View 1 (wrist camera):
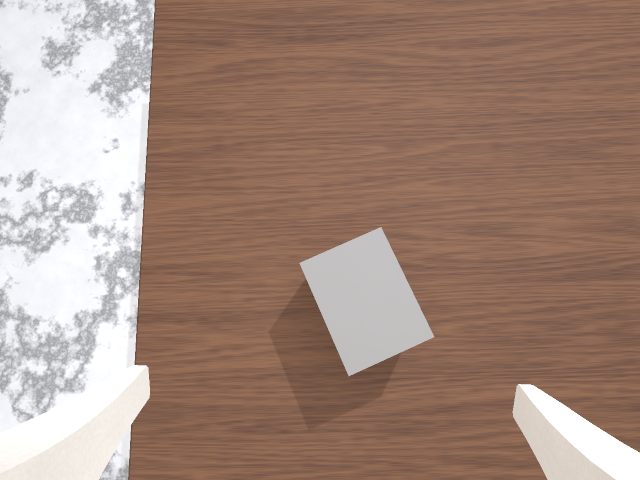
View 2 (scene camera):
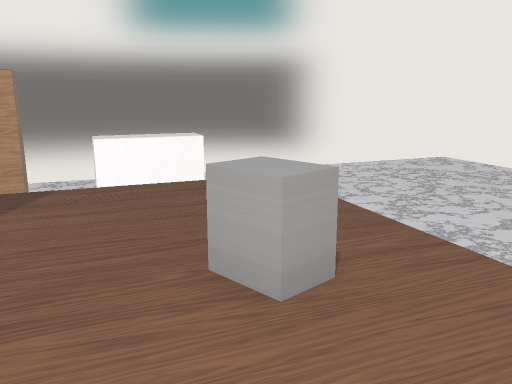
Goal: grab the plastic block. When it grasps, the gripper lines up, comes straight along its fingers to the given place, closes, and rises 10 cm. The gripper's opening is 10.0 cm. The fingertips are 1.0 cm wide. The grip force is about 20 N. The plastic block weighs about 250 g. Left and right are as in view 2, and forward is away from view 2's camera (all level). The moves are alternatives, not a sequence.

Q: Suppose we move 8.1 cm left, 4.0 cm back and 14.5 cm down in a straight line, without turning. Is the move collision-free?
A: No

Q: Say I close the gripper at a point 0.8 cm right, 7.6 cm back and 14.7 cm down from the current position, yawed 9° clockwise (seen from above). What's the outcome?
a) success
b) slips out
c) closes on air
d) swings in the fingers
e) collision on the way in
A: b

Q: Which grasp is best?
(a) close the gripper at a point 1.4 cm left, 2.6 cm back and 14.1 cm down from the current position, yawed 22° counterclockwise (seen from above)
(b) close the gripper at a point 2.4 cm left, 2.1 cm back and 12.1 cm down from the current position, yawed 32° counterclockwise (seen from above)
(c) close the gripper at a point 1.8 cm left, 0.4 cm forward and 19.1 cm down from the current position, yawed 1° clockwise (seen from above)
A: (a)

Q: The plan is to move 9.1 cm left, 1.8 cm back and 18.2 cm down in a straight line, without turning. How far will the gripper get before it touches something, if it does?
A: About 13.8 cm

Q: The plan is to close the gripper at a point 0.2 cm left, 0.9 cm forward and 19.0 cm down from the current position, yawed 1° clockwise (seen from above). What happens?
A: A finger catches its edge, and pushes it aside.

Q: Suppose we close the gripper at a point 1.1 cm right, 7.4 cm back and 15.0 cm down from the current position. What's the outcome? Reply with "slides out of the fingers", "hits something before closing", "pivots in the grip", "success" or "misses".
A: slides out of the fingers

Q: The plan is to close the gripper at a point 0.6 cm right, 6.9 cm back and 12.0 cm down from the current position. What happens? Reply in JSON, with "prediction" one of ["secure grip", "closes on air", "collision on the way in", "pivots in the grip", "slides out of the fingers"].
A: {"prediction": "closes on air"}
